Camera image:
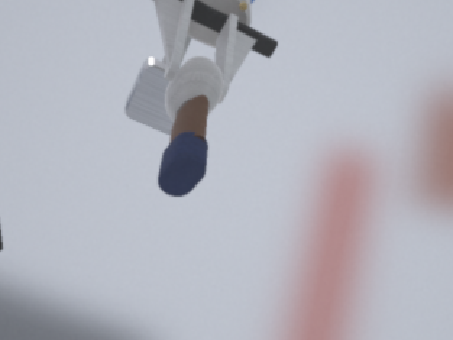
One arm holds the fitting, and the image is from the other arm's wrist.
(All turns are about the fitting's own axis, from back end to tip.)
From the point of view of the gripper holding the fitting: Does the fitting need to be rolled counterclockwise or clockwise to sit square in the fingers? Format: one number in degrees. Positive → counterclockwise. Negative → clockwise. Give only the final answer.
-9
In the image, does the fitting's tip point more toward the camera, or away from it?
toward
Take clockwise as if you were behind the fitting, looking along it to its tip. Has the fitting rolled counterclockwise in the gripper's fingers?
yes
